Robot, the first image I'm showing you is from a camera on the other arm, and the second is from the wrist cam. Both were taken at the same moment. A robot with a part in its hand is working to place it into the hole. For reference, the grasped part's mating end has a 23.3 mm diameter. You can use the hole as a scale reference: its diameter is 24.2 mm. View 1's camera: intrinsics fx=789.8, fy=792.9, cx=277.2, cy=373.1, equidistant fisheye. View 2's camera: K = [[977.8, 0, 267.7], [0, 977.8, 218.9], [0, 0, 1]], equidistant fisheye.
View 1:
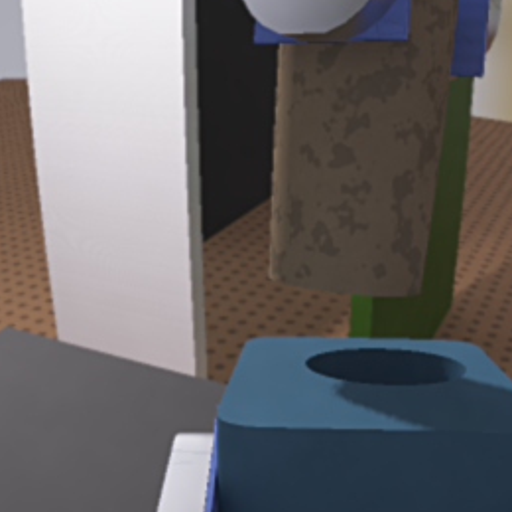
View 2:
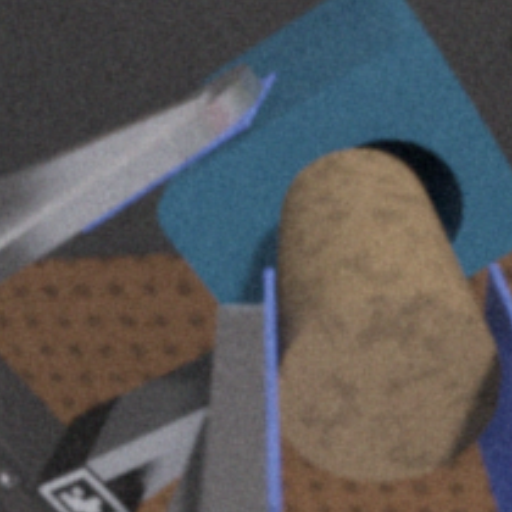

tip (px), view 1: [344, 283]
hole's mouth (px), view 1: [386, 364]
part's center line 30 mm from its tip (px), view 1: [364, 71]
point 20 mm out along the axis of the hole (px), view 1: [391, 229]
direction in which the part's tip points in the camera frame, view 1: [-0.08, 0.97, 0.25]
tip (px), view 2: [354, 218]
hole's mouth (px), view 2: [388, 211]
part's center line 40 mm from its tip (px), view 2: [386, 379]
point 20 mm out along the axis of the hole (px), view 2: [401, 265]
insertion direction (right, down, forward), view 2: [0.02, -0.38, 0.92]
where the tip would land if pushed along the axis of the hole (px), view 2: [349, 188]
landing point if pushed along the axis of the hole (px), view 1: [342, 368]
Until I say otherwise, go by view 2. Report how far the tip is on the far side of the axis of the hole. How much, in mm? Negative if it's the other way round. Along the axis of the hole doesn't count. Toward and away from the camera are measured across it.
-5.1
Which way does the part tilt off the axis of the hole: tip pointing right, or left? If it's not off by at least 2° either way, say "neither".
neither
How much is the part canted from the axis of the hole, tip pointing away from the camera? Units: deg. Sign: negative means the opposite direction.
-4.0
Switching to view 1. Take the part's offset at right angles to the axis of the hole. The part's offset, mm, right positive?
-6.5 mm
